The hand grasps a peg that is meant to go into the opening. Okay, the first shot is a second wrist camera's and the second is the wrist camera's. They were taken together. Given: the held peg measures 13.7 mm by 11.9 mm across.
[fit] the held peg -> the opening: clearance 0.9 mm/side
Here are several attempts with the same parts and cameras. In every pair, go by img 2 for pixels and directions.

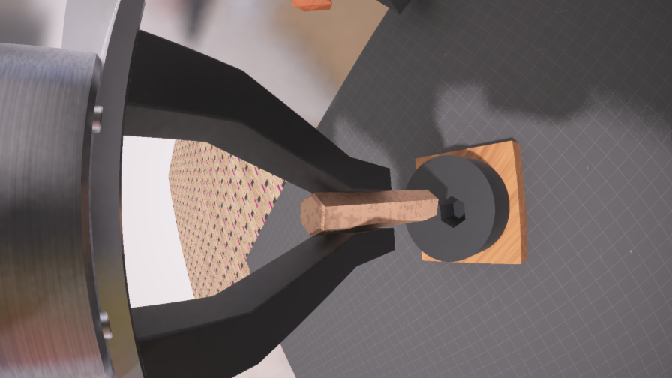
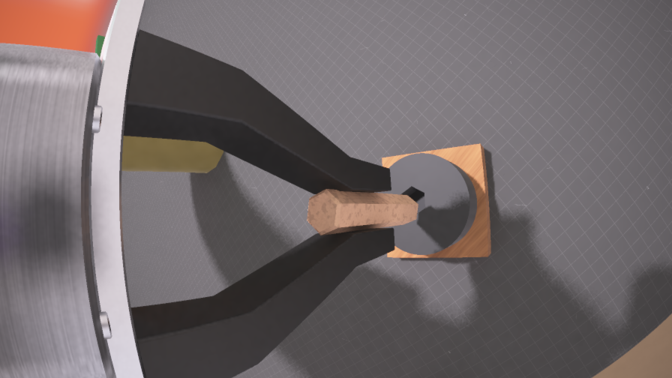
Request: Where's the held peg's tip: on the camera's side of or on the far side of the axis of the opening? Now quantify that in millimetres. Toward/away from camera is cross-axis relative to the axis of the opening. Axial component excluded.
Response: camera's side, 3 mm
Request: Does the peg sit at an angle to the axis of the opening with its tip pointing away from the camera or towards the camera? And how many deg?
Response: towards, 0.1°
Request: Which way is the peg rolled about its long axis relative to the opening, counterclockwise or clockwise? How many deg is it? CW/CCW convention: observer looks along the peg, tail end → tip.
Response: clockwise, 11.5°
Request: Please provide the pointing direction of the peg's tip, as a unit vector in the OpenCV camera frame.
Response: [0.58, 0.04, 0.82]

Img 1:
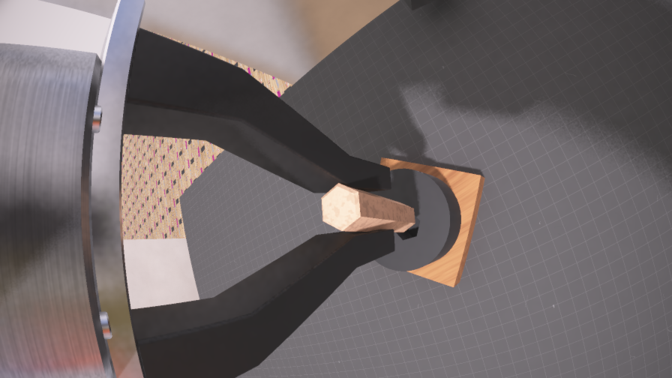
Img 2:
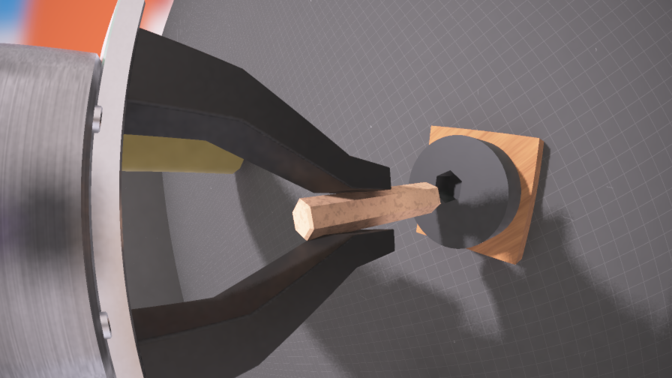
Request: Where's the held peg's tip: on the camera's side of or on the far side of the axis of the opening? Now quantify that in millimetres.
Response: far side, 3 mm
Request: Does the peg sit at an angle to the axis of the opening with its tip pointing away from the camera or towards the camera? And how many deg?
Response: towards, 8.2°
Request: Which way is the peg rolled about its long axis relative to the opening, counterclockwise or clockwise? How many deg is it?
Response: counterclockwise, 20.9°
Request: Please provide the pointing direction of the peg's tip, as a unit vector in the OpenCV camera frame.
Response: [0.83, -0.10, 0.55]

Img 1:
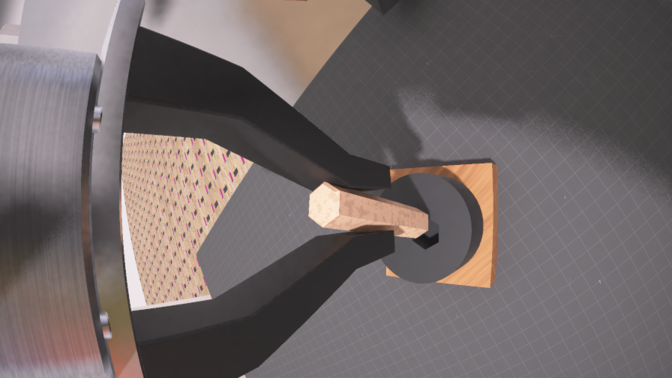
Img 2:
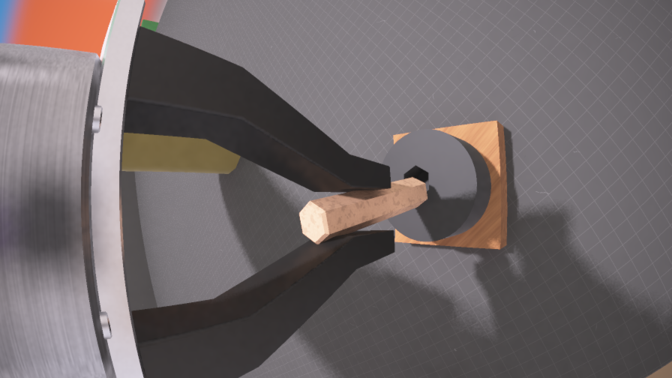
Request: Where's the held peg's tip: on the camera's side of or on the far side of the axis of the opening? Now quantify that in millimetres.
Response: camera's side, 3 mm
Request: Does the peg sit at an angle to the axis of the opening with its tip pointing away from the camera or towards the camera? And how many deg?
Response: away, 0.9°
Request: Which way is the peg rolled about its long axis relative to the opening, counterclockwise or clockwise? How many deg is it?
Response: counterclockwise, 3.8°
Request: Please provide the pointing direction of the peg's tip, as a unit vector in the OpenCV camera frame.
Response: [0.69, -0.15, 0.71]

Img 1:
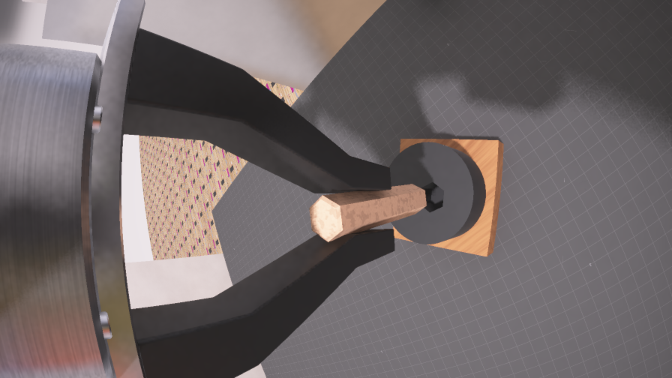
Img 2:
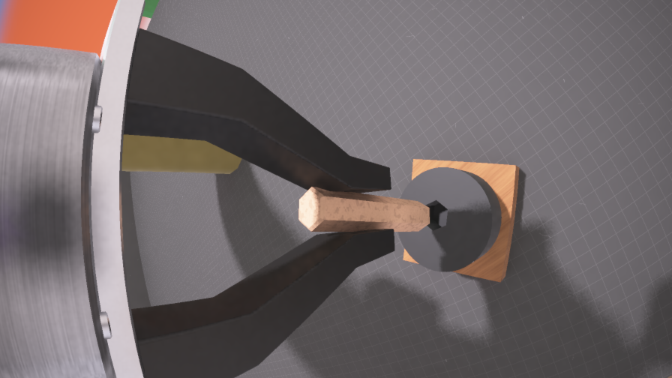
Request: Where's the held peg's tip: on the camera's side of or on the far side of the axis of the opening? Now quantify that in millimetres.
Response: 0 mm
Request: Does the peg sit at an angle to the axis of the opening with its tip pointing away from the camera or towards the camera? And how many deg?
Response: towards, 3.7°
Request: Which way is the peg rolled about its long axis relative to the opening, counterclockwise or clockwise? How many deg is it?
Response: counterclockwise, 10.6°
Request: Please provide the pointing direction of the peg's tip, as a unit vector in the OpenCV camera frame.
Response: [0.72, 0.09, 0.69]

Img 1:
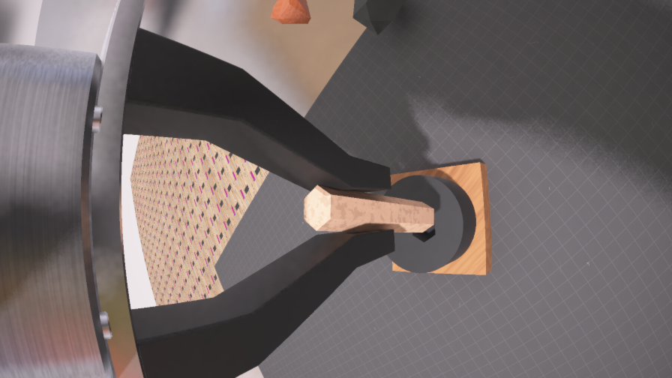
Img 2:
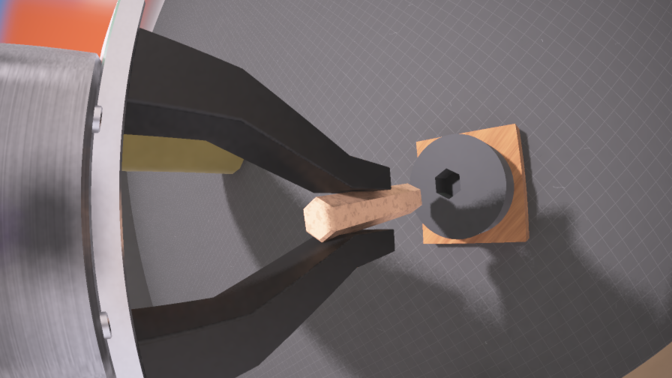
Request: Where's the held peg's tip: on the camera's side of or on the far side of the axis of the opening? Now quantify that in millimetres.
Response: far side, 10 mm
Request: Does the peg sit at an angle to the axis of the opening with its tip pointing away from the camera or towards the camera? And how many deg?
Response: away, 3.7°
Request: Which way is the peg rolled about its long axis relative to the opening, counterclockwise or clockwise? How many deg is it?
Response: 0.0°
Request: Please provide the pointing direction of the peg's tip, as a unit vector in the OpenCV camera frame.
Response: [0.62, -0.09, 0.78]

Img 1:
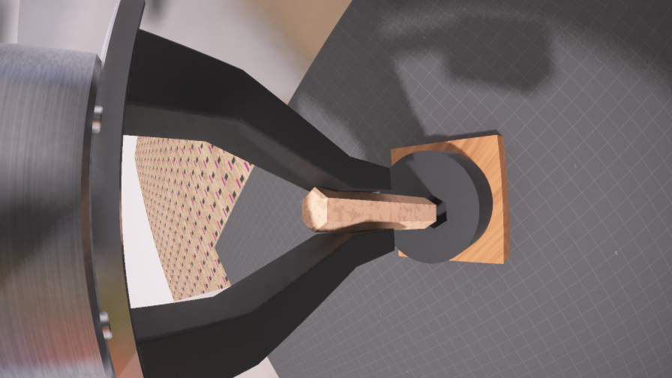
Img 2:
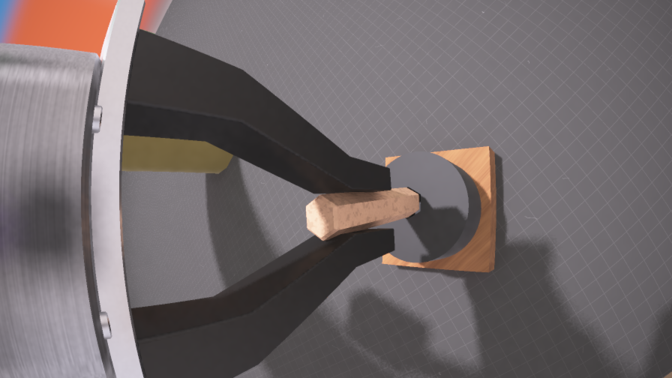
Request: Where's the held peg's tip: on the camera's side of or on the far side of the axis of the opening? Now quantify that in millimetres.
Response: camera's side, 2 mm
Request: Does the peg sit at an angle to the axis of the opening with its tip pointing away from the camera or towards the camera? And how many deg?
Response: away, 5.6°
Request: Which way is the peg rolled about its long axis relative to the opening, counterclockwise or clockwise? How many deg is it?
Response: counterclockwise, 0.3°
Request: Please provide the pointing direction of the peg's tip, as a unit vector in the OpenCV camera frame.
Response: [0.60, -0.05, 0.80]
